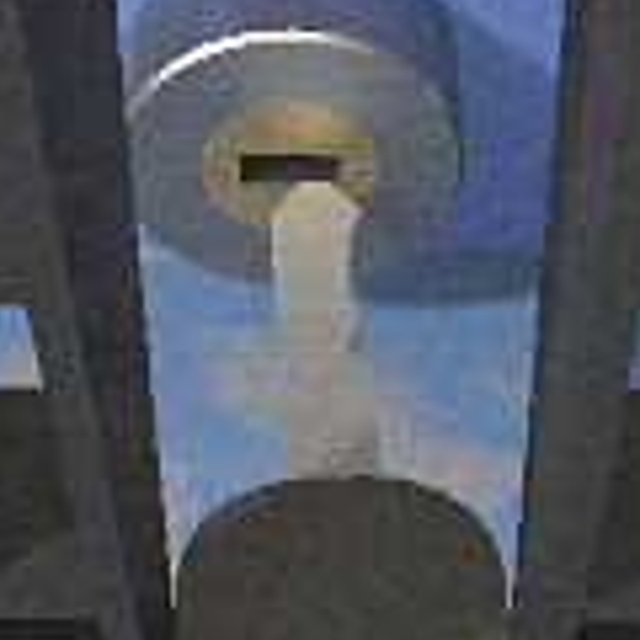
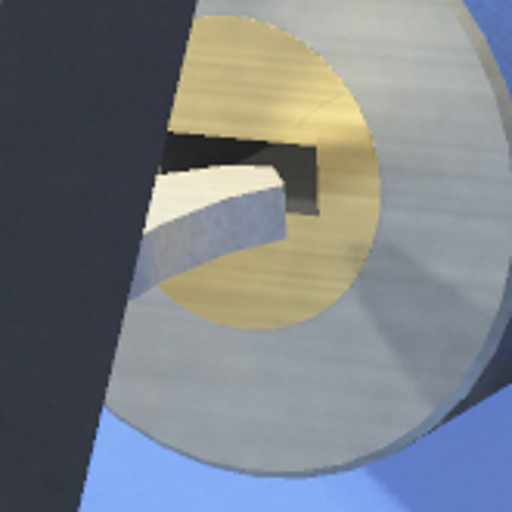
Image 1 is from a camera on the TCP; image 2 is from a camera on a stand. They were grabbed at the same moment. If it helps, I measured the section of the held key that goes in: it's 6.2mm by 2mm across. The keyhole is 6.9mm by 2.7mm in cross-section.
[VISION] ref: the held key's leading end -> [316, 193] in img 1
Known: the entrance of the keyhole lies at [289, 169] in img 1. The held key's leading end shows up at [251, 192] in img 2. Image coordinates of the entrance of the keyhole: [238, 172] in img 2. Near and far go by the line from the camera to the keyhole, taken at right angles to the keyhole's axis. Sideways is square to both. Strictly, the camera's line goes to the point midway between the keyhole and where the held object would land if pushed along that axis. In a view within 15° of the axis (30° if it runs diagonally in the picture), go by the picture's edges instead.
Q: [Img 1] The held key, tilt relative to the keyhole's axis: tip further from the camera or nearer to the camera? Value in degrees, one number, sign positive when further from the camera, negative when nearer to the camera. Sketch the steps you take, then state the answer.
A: If it were straight, the held key would be seen about 43° from end-on
It's seen about 41° from end-on
Its tail end leans 43 - 41 = 2° nearer to the camera, so its tip points further from the camera
Answer: 2

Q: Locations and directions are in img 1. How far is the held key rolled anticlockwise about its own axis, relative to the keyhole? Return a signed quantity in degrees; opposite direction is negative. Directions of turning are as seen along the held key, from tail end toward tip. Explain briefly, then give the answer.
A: Across its tip, its midline runs from [302, 193] to [329, 192]
Matched to the keyhole, that would run from [302, 193] to [329, 193]
So it's rolled about 2° anticlockwise
Answer: 2

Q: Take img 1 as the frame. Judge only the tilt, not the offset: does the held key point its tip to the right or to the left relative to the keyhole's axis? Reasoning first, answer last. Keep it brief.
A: Tip at [316, 193]
30 mm back along its center line: [336, 530]
If it were straight, that would be at [315, 547]
The difference has a component of 20.6 px to the right
At about 17.15 px/mm, that's 20.6 / 17.15 = 1.2 mm
Its tail end leans asin(1.2 / 30) = 2° that way, so its tip points to the left
Answer: left

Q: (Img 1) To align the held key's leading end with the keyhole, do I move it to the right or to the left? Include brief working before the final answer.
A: Tip at [316, 193], keyhole at [289, 169]
Gap along the axis ≈ 2.3 mm
Pushed straight in, it lands at [316, 170]
Its miss has a component of 26.4 px to the right
Scale that way ≈ 14.59 px/mm
Offset = 26.4 / 14.59 = 1.8 mm
Answer: left

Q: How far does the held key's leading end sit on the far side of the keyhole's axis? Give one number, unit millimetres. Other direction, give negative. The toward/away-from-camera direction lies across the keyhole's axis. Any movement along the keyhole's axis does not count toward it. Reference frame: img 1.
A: 0.1
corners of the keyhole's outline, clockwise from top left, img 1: [239, 154], [340, 156], [339, 184], [239, 183]
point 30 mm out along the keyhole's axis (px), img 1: [285, 515]
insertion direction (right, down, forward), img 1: [-0.02, -0.83, 0.56]
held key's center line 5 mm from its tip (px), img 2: [190, 219]
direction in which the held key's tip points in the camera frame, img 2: [0.46, -0.12, 0.88]
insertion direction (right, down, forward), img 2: [0.50, -0.17, 0.85]
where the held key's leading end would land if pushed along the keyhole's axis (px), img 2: [280, 178]

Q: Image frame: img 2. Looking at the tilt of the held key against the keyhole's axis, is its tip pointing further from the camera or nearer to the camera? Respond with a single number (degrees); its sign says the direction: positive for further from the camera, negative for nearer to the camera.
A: 3

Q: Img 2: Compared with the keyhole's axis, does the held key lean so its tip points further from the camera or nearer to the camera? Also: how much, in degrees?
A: 3 degrees further
